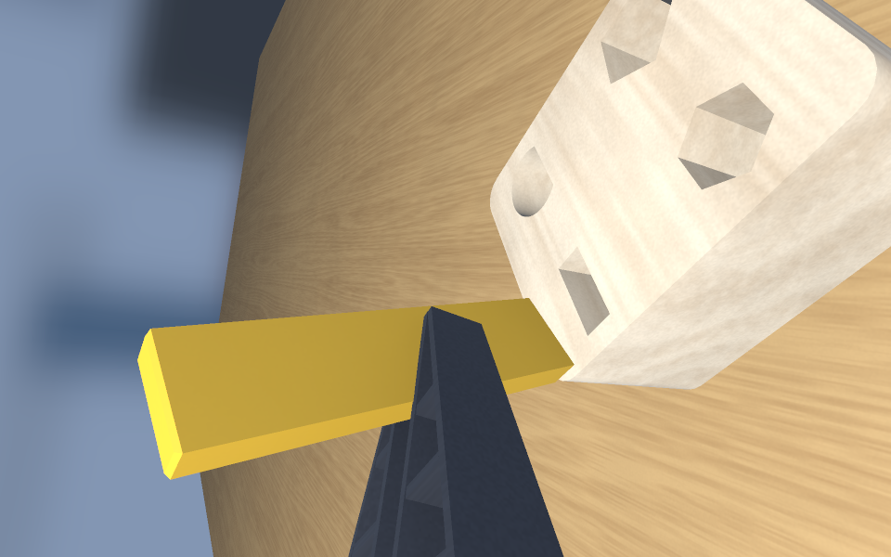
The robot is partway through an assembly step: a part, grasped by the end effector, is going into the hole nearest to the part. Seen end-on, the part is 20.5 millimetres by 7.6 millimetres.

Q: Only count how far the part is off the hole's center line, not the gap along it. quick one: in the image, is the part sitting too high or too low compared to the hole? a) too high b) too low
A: b

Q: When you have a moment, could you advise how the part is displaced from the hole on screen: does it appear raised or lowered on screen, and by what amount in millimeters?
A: Lowered, 13 mm

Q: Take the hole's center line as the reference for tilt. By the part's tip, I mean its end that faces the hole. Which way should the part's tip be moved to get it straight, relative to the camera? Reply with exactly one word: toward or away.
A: toward

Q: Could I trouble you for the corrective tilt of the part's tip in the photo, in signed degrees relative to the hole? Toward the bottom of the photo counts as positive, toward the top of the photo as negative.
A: +9°

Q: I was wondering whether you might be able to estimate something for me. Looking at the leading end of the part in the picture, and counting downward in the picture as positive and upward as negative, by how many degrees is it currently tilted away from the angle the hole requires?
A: -9°

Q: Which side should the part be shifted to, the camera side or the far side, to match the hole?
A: The camera side, 5 mm.
